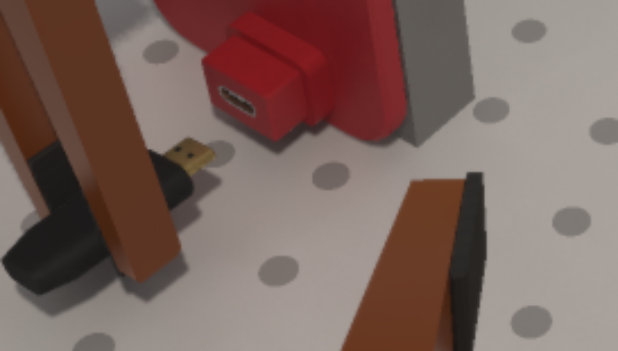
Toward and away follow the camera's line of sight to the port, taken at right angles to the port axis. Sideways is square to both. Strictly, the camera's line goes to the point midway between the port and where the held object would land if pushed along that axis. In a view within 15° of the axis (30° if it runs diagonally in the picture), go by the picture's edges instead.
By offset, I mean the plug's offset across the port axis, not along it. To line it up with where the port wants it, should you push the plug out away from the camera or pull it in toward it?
Push out
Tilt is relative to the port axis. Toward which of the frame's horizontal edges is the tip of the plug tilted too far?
Toward the bottom edge
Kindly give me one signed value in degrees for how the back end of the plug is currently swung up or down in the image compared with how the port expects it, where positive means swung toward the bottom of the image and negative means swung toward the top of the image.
-2.2°
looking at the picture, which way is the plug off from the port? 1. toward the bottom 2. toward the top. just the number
1
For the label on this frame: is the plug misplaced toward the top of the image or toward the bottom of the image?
Bottom
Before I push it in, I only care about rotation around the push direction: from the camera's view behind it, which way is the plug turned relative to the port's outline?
Counterclockwise
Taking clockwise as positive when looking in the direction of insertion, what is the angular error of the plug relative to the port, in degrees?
-12.7°
